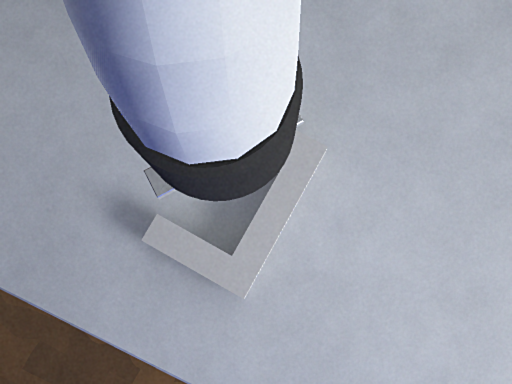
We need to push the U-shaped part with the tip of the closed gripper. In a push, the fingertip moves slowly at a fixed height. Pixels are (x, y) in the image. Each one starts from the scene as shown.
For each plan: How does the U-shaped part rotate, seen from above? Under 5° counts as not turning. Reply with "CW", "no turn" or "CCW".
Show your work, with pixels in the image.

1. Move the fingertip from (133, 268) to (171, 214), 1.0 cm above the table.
Center of mass: (248, 201)
Looking along the push, its line passes 5.1 cm left of the center of mass.
Pushing on the left turns it clockwise.
Answer: CW

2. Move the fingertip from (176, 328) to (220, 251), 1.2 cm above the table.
Center of mass: (248, 201)
The line of the push goes through the center of mass.
That leaves almost no lever to turn it.
Answer: no turn
